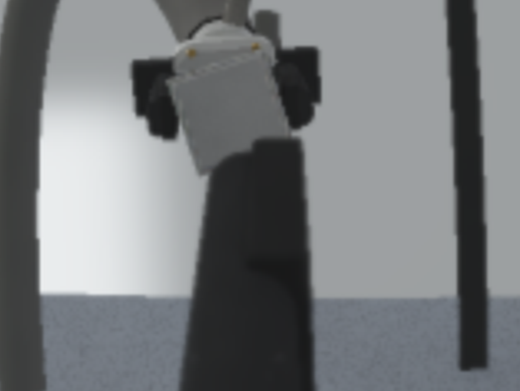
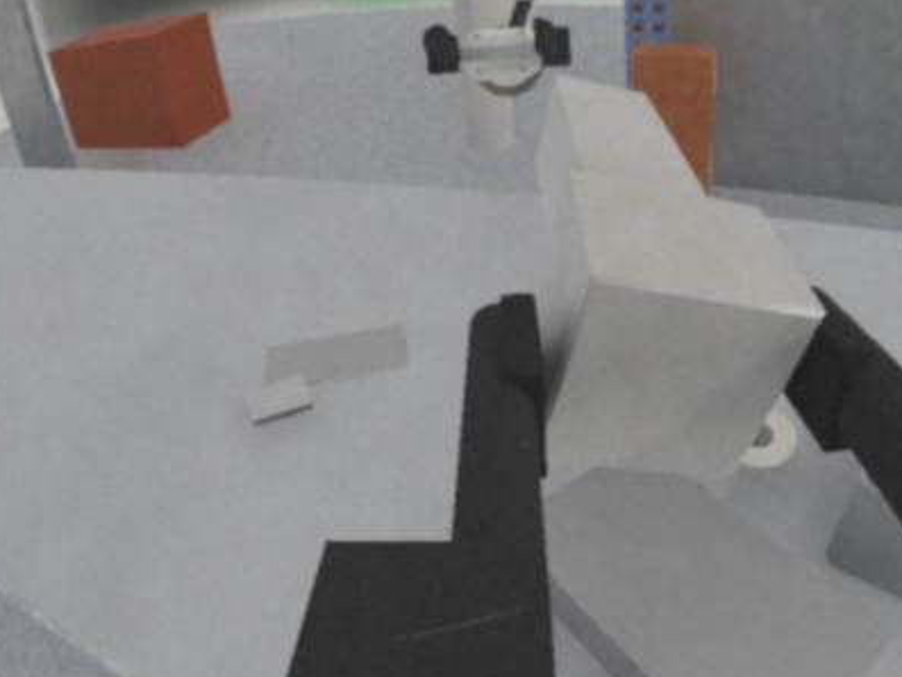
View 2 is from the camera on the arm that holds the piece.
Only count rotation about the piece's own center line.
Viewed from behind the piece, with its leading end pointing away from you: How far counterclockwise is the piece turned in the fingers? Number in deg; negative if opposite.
-14

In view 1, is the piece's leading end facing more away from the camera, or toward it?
Toward

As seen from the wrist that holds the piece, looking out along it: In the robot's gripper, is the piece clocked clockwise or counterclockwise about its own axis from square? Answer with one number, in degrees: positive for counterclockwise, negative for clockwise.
-14

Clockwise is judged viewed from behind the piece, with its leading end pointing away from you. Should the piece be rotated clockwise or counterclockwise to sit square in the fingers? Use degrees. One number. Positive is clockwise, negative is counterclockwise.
-14
